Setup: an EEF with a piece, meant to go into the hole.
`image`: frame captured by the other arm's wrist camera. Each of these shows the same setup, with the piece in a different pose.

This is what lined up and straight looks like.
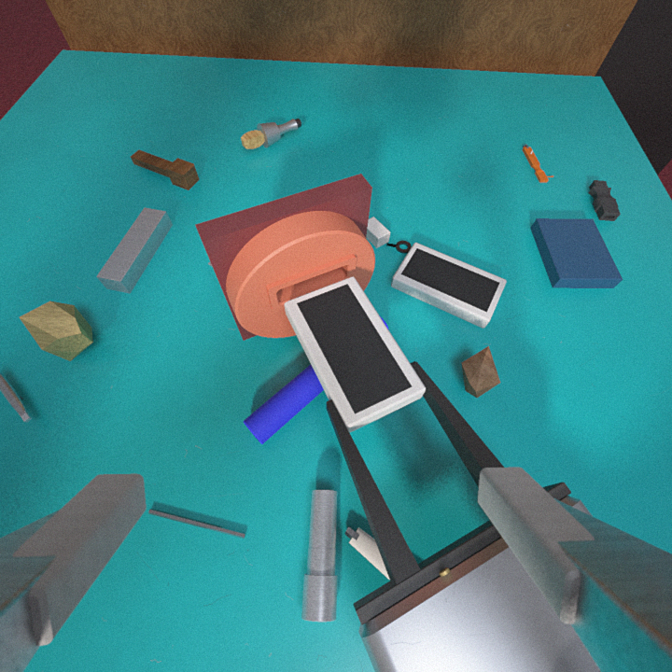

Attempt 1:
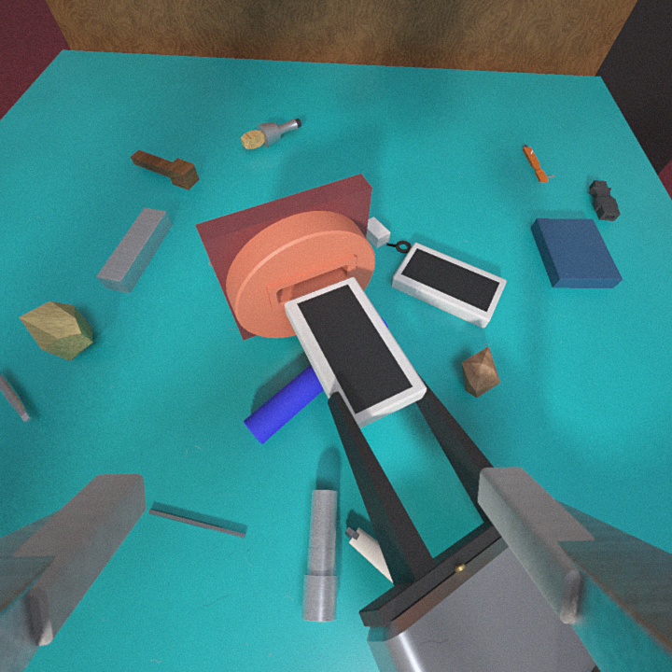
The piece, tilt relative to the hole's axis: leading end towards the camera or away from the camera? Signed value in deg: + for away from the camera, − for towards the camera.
+1
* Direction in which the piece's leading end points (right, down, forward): [-0.44, -0.78, 0.45]

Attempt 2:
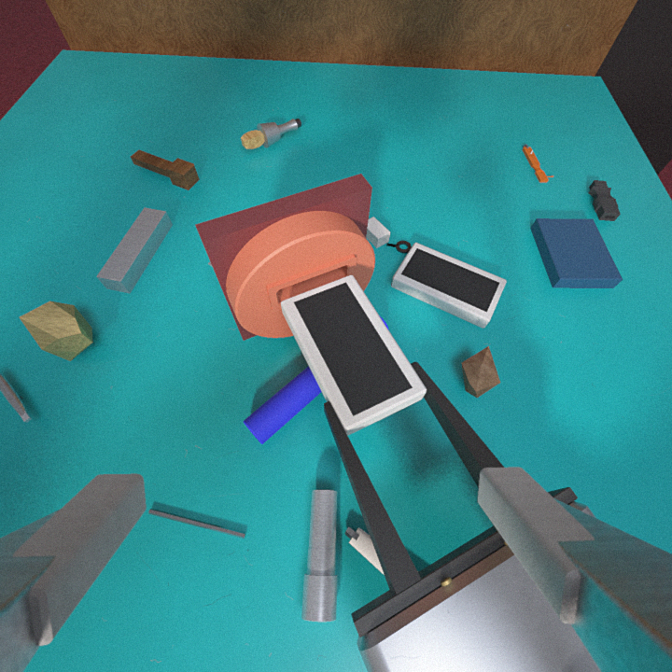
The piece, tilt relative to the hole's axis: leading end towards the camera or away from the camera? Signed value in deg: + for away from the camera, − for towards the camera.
0
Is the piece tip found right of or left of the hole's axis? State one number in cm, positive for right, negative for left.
-0.09
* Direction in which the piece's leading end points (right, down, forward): [-0.44, -0.78, 0.44]

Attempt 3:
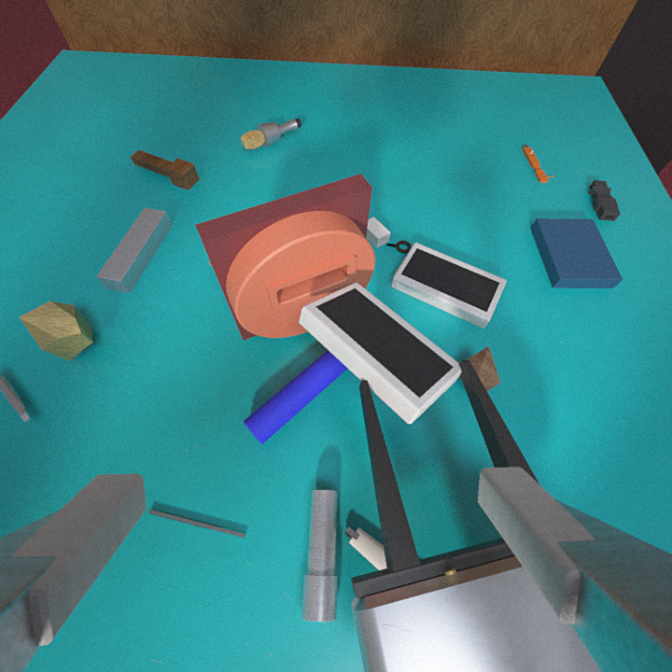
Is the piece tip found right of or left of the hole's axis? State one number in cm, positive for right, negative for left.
+0.29
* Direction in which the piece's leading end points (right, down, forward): [-0.69, -0.62, 0.37]

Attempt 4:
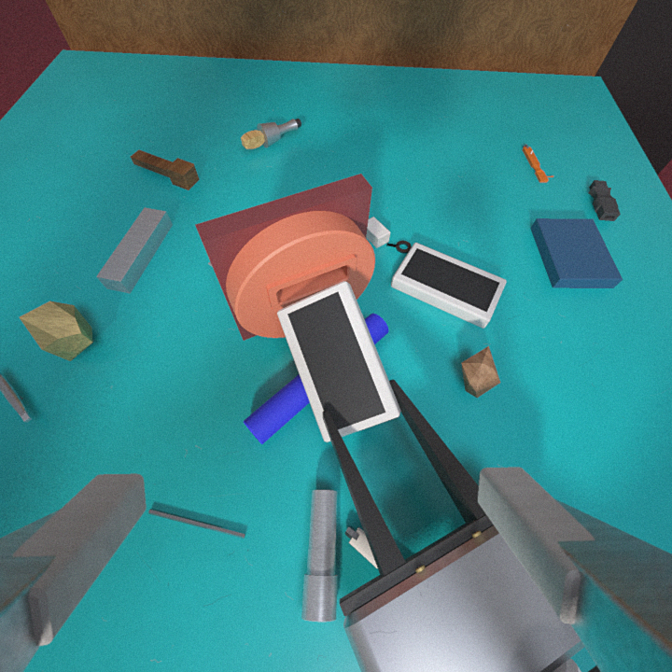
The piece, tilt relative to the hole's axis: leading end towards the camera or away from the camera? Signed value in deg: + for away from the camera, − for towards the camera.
-19
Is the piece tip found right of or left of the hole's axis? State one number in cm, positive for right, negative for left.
-0.49
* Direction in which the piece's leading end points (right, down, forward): [-0.36, -0.92, 0.13]

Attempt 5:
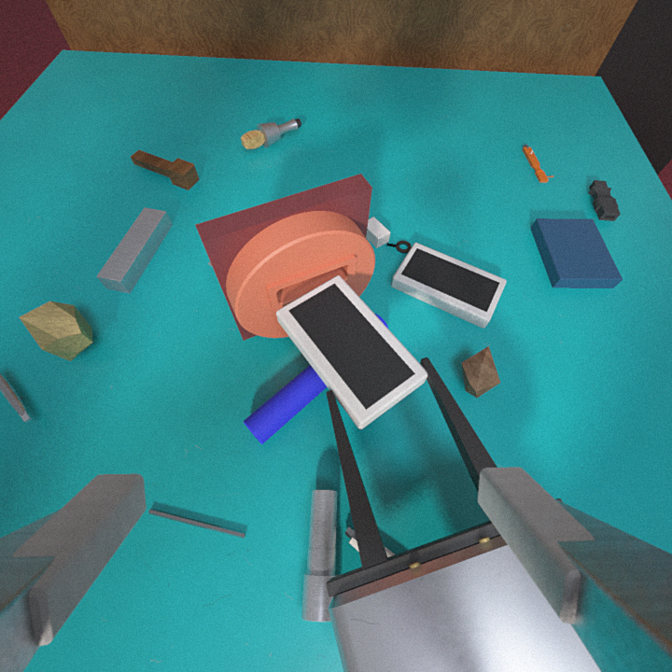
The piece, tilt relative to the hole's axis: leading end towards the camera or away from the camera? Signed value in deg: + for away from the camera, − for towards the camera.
-3
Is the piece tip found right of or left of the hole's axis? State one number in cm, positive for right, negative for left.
-0.77
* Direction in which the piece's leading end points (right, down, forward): [-0.59, -0.71, 0.38]
